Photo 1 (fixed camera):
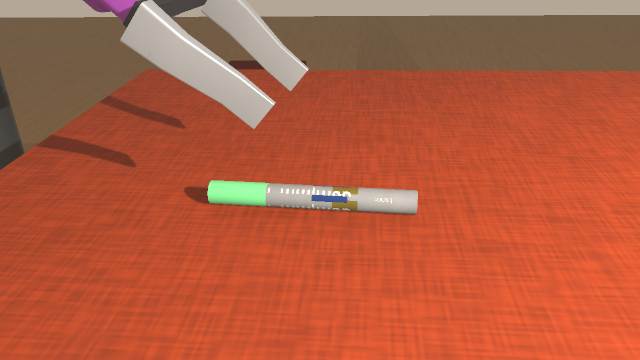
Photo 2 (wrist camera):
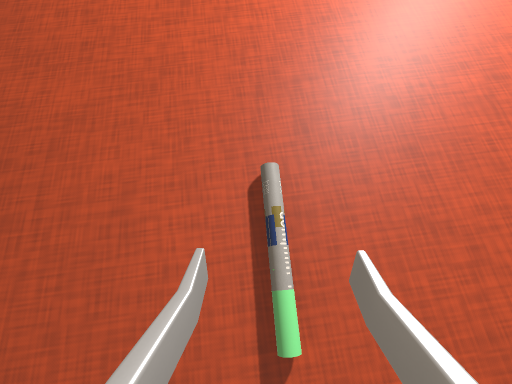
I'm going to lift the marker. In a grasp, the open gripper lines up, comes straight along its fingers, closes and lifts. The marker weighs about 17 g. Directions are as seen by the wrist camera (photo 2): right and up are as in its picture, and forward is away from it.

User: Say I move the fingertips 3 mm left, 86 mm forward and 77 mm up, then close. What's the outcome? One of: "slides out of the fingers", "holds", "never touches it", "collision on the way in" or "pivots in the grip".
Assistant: never touches it

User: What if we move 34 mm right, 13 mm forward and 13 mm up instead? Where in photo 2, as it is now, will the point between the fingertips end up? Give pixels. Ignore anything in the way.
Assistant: (338, 234)

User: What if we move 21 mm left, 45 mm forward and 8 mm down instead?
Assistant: (241, 257)

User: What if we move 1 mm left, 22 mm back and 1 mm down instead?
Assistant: (282, 283)

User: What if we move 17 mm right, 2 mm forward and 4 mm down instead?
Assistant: (312, 272)
